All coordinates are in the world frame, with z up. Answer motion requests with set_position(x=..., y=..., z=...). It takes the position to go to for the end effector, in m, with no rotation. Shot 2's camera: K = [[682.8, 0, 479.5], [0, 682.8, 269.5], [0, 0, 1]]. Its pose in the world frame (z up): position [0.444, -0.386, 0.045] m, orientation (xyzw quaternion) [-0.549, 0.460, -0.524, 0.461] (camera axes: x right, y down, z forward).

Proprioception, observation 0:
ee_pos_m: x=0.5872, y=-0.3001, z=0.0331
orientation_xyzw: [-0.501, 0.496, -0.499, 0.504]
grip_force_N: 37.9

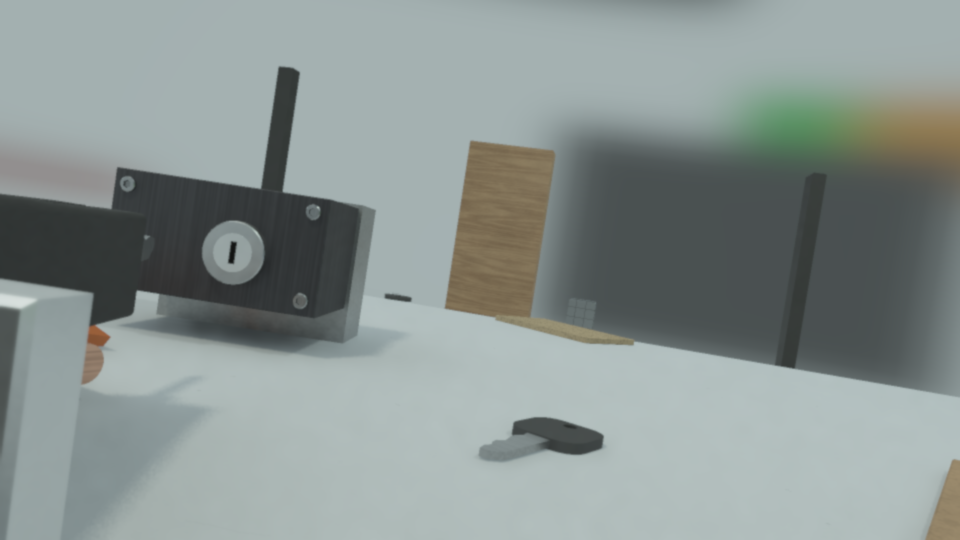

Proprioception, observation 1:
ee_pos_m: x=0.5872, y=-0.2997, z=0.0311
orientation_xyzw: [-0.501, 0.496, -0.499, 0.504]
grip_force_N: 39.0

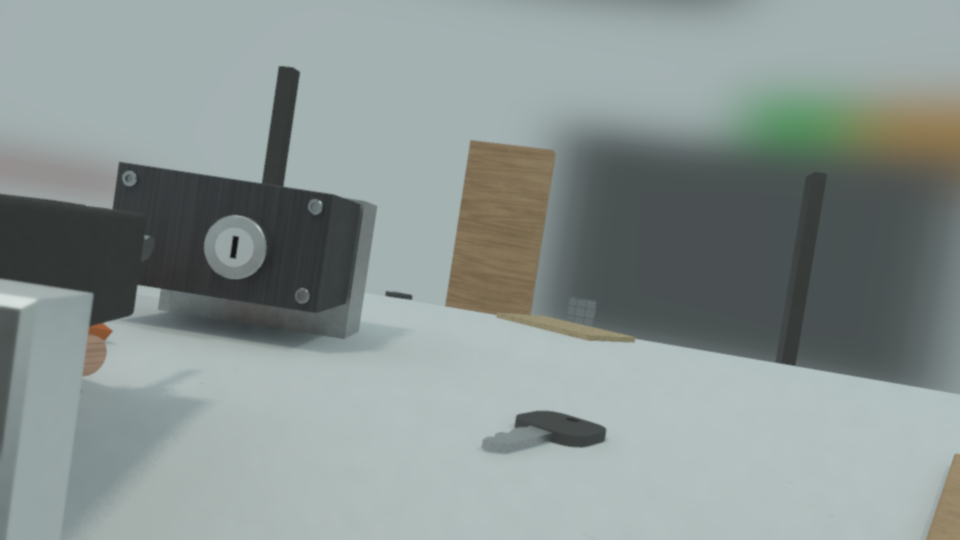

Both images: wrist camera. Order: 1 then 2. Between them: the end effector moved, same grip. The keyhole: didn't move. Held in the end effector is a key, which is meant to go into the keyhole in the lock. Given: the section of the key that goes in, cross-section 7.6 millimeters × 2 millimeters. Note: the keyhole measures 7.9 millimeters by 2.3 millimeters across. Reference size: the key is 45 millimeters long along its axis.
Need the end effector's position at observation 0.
x=0.5872, y=-0.3001, z=0.0331
